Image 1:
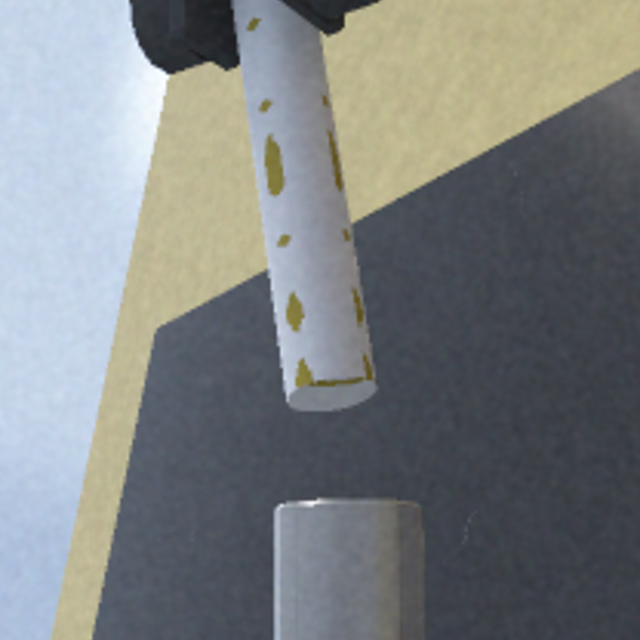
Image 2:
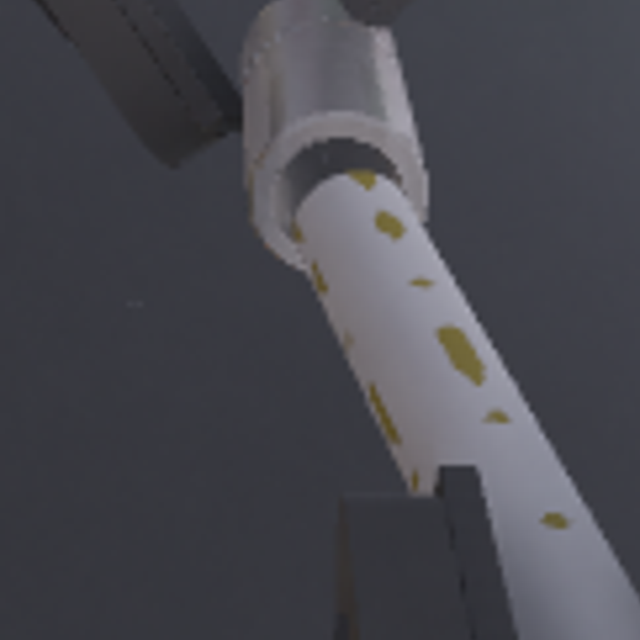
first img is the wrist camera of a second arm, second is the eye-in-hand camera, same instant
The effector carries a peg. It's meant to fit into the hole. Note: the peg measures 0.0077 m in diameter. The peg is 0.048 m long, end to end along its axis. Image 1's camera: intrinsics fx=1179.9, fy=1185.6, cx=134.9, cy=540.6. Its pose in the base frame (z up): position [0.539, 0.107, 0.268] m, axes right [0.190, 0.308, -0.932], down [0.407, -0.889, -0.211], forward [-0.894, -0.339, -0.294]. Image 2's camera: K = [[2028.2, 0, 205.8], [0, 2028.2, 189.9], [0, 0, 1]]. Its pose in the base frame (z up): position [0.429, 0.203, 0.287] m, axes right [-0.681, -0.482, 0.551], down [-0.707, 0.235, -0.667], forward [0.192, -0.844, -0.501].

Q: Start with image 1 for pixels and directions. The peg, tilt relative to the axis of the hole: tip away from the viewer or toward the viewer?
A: toward

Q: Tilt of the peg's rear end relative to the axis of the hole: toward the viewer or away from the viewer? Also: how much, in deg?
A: 11° away

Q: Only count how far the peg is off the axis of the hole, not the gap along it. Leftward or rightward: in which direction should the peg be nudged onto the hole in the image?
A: Rightward

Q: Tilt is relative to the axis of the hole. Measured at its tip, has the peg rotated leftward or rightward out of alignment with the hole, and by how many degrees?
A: Rightward, 7°

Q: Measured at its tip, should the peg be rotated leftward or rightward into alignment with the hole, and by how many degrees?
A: Leftward, 7°

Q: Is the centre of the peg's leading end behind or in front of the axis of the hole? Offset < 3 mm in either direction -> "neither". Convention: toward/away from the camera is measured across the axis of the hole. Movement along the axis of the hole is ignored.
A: neither
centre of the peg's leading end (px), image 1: (331, 394)
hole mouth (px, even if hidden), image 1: (347, 505)
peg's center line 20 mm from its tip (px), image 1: (301, 189)
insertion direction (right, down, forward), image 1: [0.00, 1.00, -0.05]
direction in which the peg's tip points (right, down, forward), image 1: [0.09, 0.96, -0.26]
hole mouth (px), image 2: (338, 198)
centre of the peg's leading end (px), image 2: (351, 224)
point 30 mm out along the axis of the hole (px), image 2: (369, 414)
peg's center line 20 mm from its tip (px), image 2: (444, 402)
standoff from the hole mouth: 9.4 mm
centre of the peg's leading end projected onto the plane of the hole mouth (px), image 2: (342, 168)
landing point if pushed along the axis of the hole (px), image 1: (332, 503)
